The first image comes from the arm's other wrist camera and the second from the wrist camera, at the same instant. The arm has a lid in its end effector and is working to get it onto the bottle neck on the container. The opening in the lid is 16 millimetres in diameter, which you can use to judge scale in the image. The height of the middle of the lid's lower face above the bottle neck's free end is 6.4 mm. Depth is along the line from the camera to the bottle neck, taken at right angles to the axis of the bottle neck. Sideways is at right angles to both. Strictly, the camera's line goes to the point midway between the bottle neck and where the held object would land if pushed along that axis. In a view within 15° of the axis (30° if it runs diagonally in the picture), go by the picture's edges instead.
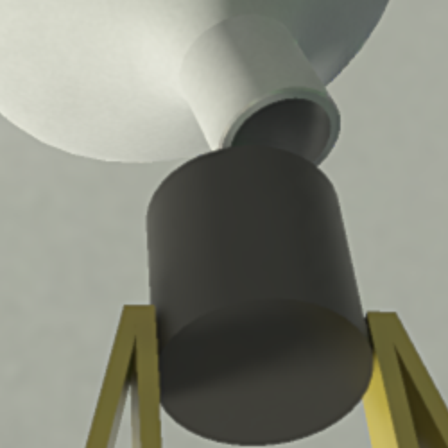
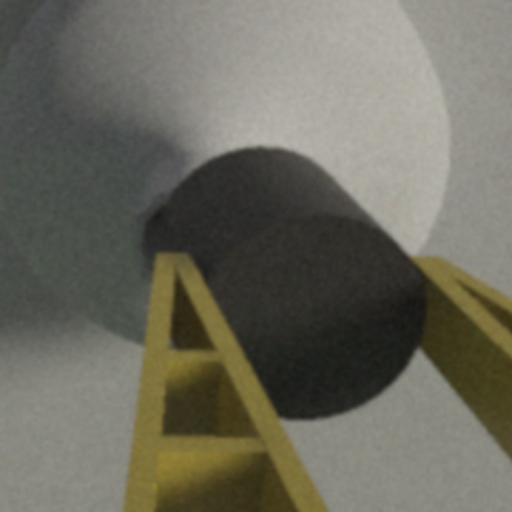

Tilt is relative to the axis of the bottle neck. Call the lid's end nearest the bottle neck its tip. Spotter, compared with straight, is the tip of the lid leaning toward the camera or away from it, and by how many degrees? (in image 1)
Away from the camera, 6.4°
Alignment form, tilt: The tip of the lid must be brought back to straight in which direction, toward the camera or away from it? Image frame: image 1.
The tip must be brought back 6.4° toward the camera.
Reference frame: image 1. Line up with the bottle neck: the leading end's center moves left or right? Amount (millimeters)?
right, 7.5 mm
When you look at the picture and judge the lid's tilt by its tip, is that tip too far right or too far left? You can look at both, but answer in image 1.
The tip is too far right.
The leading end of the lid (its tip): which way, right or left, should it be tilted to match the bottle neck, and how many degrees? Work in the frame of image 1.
Left, 12.9°
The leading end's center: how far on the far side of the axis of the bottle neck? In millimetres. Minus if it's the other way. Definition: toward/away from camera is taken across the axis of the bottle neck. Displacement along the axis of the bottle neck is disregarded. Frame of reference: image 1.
+0.9
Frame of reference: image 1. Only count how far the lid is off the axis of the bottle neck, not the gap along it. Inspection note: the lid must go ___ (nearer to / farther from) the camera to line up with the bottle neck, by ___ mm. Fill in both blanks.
Nearer to, 0.9 mm
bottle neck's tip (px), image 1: (280, 140)
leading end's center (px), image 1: (242, 217)
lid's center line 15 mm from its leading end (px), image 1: (257, 326)
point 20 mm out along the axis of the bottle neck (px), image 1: (354, 271)
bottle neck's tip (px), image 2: (194, 245)
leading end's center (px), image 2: (253, 236)
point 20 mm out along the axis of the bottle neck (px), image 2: (183, 319)
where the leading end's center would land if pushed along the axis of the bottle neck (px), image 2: (253, 216)
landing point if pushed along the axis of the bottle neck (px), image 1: (223, 177)
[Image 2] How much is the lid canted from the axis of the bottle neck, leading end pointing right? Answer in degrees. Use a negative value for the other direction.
-14.4
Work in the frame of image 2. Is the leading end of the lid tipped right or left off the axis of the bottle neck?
left
